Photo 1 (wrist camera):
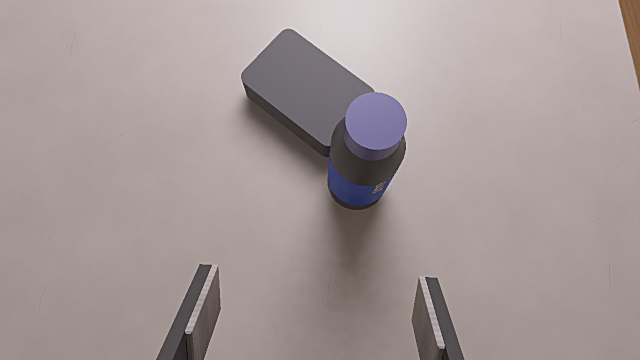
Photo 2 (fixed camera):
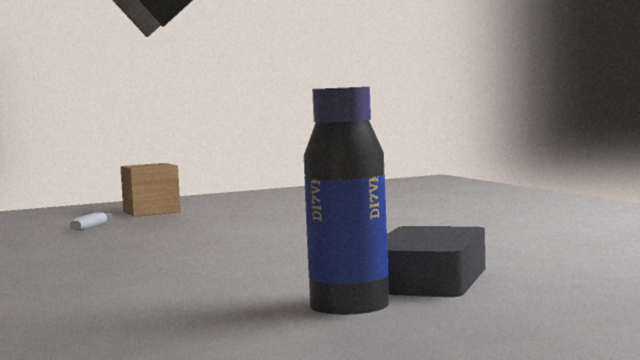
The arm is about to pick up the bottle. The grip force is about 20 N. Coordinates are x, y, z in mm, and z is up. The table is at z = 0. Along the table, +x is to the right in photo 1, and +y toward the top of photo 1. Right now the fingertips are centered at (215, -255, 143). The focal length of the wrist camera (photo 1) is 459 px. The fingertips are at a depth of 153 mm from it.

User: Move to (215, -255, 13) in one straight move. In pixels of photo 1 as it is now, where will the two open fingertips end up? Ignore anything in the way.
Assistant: (263, 295) and (370, 301)

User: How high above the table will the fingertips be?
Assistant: 13 mm

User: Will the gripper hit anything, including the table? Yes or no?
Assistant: No

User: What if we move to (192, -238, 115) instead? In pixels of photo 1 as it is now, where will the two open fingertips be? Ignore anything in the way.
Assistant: (181, 246) and (342, 255)

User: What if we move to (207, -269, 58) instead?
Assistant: (236, 323) and (365, 331)
